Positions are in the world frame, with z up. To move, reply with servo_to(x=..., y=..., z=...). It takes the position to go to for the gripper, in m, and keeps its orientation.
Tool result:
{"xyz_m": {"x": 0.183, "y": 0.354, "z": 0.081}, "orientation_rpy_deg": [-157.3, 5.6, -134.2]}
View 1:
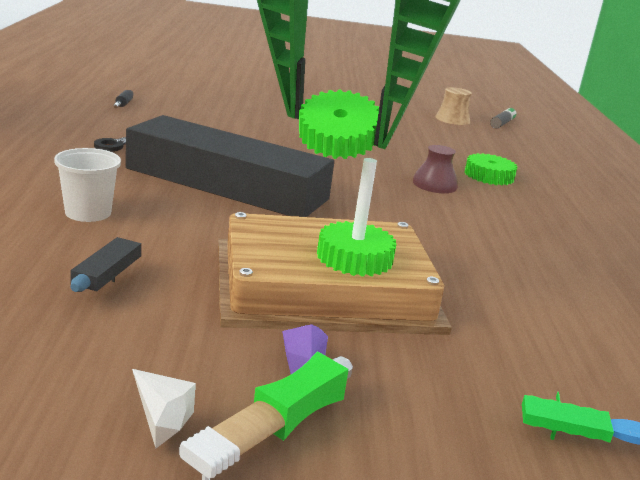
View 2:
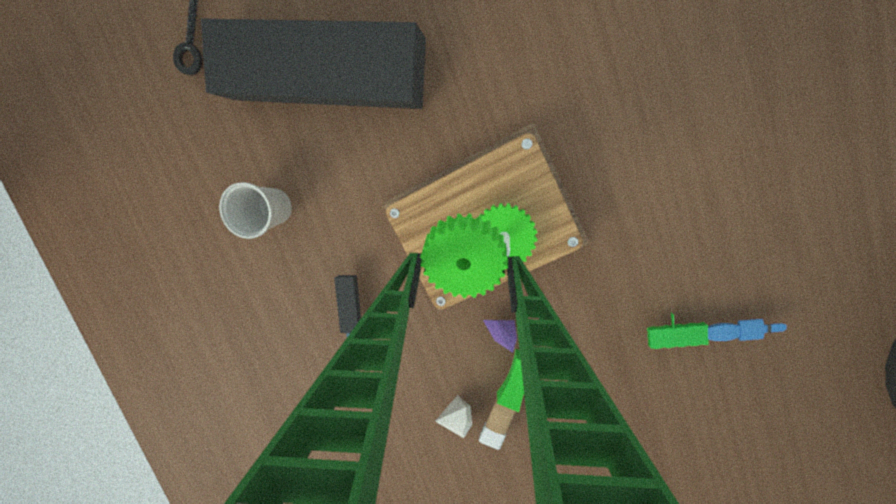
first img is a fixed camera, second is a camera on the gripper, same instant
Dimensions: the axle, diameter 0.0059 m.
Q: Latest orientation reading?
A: [-157.3, 5.6, -134.2]
